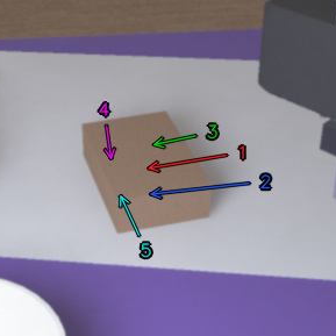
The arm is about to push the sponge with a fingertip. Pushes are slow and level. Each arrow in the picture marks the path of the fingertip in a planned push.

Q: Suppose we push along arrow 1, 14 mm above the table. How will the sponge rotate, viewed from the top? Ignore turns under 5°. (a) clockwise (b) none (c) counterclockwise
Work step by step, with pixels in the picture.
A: The push goes from (226, 155) to (148, 168).
In the picture, it goes mostly left.
The center of mass is at (143, 168).
The push's line passes through the center of mass.
Pushing left, through the center of mass, slides it with almost no turn.
Answer: b
